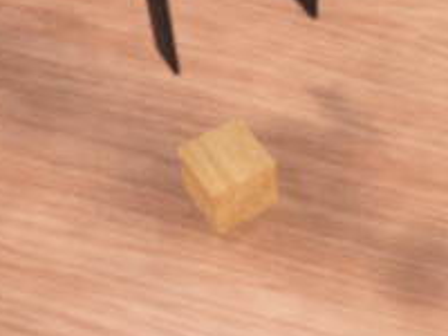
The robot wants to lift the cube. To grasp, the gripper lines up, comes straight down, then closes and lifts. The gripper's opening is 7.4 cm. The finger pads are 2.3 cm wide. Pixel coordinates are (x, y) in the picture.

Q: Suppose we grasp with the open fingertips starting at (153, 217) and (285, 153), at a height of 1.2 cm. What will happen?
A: It's held firmly, and lifts cleanly.
